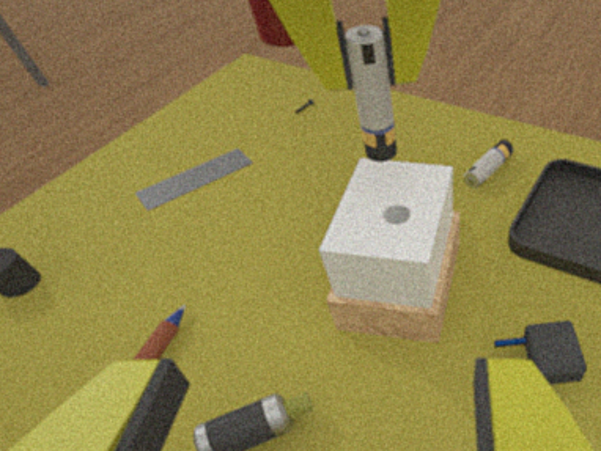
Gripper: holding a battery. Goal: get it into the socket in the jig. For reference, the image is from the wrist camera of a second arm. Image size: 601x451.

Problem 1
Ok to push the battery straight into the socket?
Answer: No. Shift the battery 3 mm right. Then slide it straight in.
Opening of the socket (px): [396, 214]
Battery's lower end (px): [381, 153]
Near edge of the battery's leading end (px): [383, 162]
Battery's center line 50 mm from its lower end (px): [364, 33]
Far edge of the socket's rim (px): [395, 205]
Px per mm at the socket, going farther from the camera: 1.3
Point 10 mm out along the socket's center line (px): [394, 199]
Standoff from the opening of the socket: 37 mm
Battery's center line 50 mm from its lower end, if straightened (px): [364, 33]
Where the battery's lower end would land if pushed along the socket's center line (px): [390, 215]
